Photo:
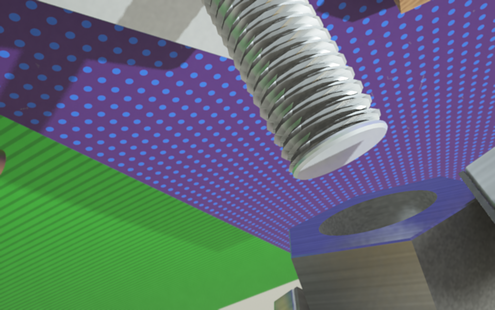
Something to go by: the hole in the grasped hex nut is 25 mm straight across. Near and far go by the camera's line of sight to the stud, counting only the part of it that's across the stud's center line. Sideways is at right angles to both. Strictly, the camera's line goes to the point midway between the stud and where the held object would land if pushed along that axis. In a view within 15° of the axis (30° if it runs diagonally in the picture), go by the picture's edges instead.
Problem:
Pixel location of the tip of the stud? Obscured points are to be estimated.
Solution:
(341, 155)

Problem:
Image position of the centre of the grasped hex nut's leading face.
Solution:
(374, 211)

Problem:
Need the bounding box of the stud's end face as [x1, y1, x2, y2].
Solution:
[297, 127, 386, 179]

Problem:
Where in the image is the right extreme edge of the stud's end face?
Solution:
(386, 130)

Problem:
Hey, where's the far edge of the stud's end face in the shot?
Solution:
(346, 164)

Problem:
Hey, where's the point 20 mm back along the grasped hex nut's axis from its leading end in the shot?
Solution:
(407, 299)

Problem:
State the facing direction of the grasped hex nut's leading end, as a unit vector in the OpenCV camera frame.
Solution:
[-0.35, -0.94, -0.01]

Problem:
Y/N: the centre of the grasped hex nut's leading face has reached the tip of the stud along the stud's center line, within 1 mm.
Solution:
no

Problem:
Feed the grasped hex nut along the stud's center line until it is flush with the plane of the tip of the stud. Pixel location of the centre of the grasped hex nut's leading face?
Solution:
(342, 155)

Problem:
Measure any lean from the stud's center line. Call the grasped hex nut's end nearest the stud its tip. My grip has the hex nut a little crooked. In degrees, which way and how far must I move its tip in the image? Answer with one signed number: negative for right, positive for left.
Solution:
10°

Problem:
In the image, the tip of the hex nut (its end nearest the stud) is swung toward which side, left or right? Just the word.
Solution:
right

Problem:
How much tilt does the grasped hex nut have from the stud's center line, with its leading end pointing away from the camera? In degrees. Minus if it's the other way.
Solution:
-18

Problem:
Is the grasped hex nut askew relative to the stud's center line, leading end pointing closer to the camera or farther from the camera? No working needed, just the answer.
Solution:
closer

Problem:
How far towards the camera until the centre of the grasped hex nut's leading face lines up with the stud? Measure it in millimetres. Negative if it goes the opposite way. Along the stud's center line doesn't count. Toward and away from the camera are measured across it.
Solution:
0.9

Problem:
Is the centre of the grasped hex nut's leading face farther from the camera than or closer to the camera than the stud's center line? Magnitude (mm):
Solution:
farther, 0.9 mm
